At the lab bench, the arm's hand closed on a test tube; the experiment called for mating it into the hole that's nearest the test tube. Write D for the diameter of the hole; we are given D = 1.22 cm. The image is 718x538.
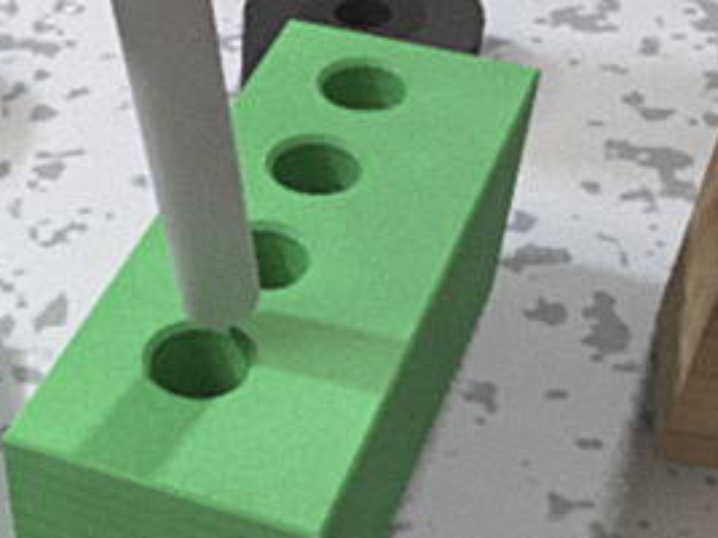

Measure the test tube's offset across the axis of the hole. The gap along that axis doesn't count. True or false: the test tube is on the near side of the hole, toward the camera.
False
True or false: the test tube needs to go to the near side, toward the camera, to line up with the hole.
True
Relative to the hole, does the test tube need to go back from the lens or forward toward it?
Forward toward the lens, 5 mm.
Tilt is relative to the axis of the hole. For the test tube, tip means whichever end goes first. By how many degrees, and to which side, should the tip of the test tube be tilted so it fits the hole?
9° to the left
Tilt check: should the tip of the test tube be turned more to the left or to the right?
left
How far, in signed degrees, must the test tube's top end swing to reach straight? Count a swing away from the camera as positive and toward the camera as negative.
+3°
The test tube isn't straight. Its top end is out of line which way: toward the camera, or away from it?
toward
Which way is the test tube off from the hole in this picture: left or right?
right
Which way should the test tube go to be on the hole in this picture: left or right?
left
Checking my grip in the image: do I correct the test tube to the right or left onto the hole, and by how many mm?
Left, 2 mm
